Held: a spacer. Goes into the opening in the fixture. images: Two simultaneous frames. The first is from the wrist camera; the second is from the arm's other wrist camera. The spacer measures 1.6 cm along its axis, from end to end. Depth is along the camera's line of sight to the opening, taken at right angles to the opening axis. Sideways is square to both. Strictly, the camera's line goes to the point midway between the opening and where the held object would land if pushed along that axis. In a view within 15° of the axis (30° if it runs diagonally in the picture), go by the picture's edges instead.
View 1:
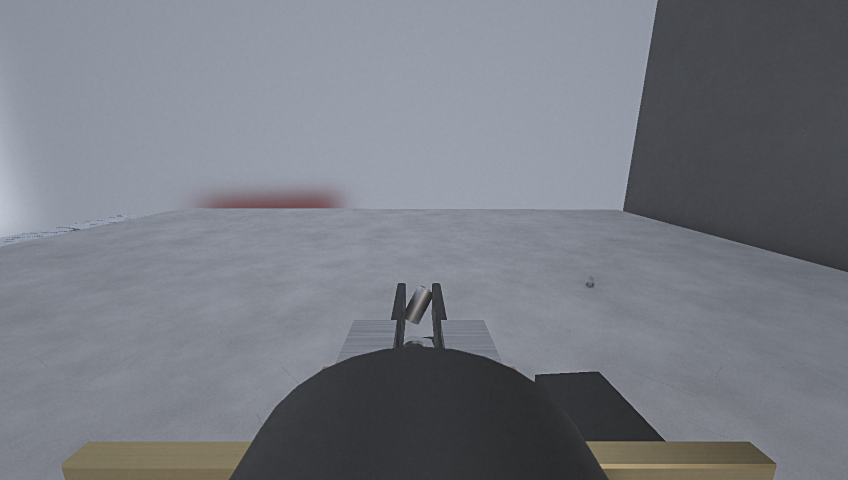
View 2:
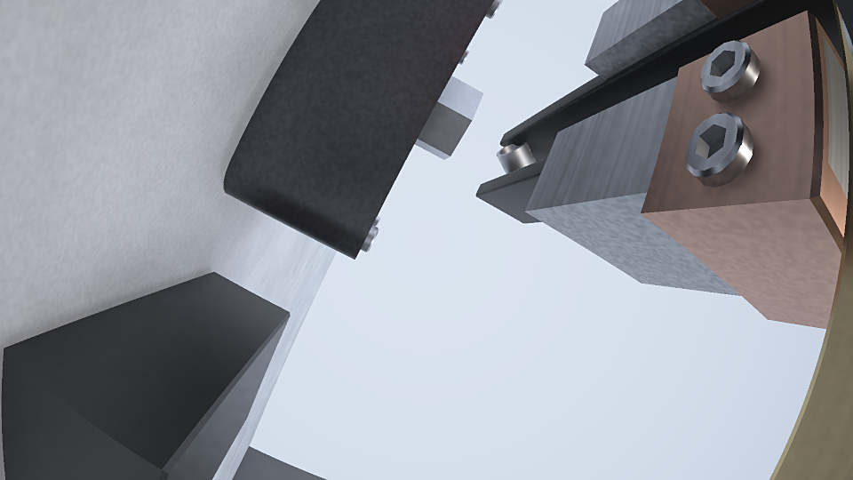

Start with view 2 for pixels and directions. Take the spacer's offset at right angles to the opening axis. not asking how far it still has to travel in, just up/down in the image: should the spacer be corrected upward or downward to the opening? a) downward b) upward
a
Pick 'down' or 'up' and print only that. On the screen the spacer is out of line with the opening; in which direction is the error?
up
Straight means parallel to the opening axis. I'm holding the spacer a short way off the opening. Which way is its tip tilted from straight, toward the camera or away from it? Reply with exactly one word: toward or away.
toward
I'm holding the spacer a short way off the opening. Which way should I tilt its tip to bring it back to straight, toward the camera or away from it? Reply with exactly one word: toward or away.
away
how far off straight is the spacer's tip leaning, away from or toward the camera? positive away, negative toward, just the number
-4°
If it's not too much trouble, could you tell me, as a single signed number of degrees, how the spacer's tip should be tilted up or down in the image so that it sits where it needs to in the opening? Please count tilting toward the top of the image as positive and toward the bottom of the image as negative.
-32°
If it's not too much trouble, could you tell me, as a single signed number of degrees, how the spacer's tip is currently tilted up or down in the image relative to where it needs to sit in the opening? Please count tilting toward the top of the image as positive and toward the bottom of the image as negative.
+32°
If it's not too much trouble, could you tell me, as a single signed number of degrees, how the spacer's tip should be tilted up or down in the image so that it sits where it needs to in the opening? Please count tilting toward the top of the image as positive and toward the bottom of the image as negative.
-32°
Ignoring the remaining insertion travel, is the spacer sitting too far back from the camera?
Yes.
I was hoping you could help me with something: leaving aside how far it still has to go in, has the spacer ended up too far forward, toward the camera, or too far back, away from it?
back
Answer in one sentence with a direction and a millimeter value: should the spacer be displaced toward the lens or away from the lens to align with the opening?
It should be displaced 2 mm toward the lens.
